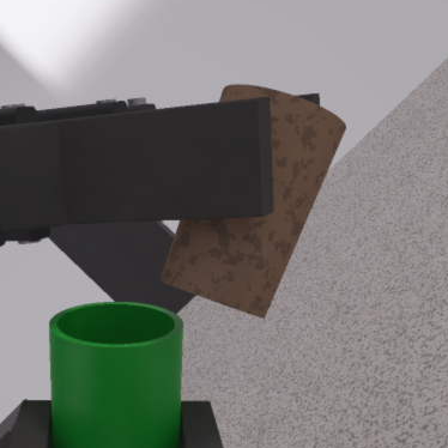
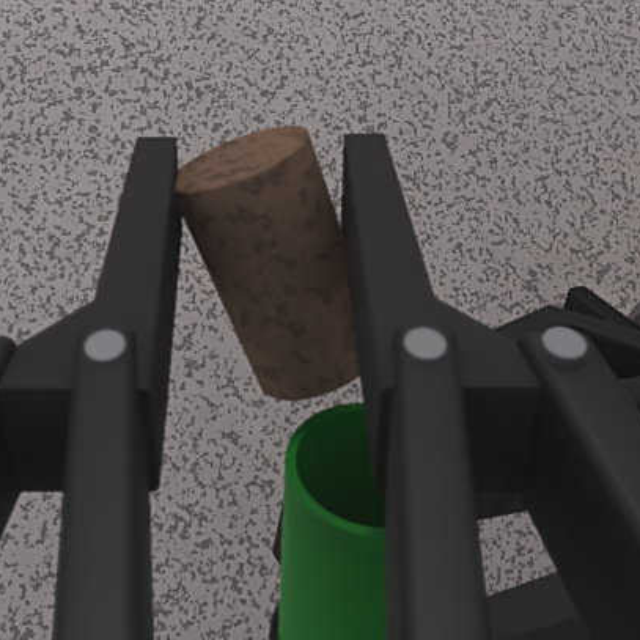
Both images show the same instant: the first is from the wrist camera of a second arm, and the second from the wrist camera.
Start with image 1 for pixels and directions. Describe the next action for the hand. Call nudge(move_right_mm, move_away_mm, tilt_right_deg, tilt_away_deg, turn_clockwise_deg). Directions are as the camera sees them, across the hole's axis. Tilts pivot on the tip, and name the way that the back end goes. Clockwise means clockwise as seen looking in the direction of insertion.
nudge(-17.5, 0.3, -19, -16, 0)
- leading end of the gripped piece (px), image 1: (211, 299)
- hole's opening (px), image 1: (115, 322)
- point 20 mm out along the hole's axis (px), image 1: (116, 217)
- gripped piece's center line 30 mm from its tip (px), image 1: (271, 140)
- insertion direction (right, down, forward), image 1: [0.01, 0.93, 0.36]
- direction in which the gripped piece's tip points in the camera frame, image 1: [-0.34, 0.93, 0.12]
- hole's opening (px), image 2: (372, 464)
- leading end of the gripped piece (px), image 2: (318, 361)
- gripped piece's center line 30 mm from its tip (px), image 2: (251, 191)
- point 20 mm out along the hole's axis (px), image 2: (381, 354)
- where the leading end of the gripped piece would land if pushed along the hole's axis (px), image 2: (317, 386)
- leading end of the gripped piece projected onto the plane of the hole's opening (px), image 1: (210, 325)
